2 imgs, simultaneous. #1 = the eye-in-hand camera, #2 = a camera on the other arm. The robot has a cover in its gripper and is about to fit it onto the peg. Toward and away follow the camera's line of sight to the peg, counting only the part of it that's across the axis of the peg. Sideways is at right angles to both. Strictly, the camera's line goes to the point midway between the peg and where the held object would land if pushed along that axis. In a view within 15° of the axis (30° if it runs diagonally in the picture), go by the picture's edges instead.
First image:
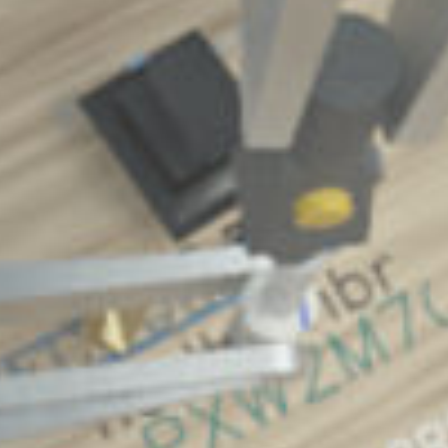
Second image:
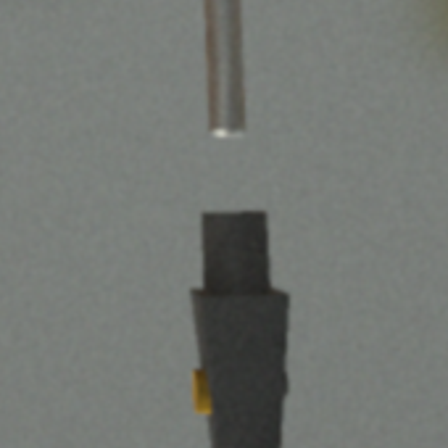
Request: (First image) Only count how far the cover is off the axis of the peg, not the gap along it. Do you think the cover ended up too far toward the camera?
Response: Yes
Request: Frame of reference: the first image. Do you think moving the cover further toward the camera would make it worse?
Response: Yes
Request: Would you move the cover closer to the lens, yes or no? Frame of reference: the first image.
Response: No
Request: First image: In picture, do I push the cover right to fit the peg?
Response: Yes
